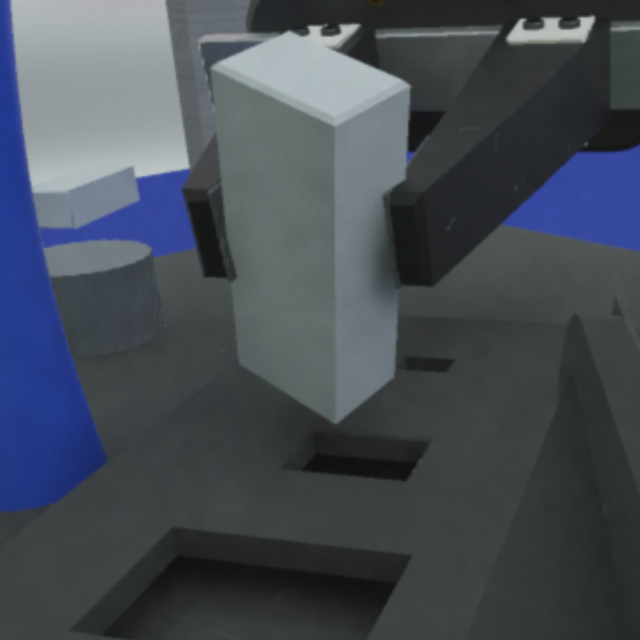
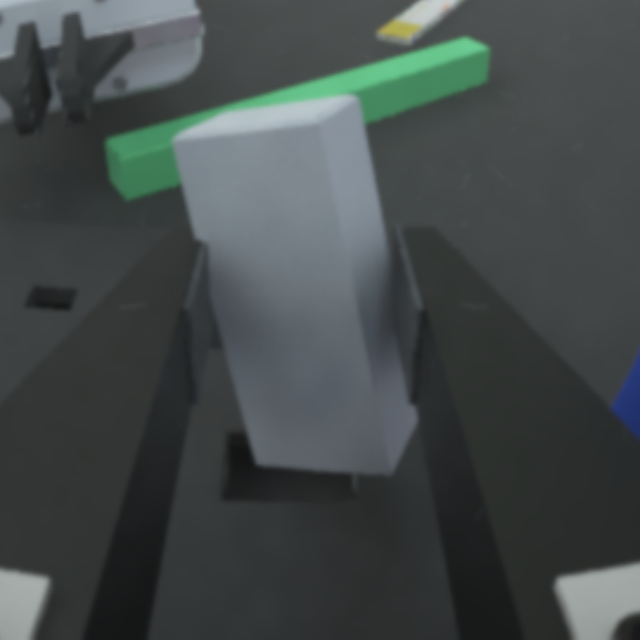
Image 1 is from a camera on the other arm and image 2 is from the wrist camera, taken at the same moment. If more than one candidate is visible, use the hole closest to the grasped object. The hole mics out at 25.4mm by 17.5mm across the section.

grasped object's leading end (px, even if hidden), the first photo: (316, 373)
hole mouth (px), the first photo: (356, 452)
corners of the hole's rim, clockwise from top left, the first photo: (313, 428), (431, 438), (405, 479), (278, 467)
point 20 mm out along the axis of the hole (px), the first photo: (348, 356)
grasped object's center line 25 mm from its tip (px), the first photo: (314, 270)
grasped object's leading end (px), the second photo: (340, 445)
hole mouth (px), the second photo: (289, 465)
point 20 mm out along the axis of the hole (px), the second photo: (288, 402)
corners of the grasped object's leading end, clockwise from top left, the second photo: (298, 419), (414, 423), (388, 474), (264, 465)
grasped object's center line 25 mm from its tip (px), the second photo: (312, 327)
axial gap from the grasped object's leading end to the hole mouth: 13.9 mm
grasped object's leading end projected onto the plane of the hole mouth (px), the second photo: (337, 486)
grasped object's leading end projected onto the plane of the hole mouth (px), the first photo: (323, 436)
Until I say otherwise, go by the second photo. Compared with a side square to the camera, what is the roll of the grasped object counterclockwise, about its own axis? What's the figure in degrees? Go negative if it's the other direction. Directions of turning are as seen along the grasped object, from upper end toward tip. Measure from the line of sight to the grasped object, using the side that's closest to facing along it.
-28
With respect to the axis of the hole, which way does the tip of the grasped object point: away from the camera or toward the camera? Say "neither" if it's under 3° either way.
toward
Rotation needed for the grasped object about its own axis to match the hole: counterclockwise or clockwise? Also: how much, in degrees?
counterclockwise, 21°
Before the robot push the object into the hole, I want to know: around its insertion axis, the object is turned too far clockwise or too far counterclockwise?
Too far clockwise
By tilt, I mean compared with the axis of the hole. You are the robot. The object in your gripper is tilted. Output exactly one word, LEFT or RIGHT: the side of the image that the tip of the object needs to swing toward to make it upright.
LEFT
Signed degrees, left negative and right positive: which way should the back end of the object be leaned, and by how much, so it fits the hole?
+12°
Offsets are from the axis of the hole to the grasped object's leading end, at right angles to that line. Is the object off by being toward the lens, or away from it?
Toward the lens, 5.3 mm.
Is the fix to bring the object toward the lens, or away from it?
Away from the lens, 5.3 mm.
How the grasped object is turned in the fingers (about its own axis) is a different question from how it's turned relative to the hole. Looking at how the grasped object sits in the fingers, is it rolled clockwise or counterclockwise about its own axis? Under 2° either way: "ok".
clockwise
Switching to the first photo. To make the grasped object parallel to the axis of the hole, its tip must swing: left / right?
right
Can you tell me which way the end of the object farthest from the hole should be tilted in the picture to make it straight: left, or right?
Left
